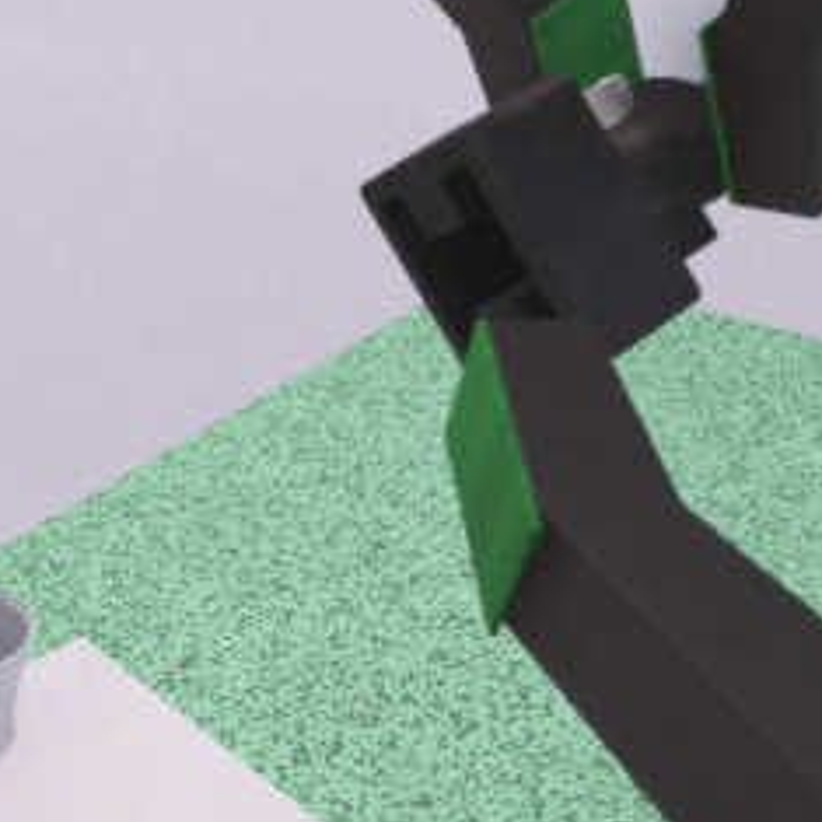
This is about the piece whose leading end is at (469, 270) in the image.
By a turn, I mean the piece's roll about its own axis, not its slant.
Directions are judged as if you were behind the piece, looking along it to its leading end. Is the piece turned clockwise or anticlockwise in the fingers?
clockwise
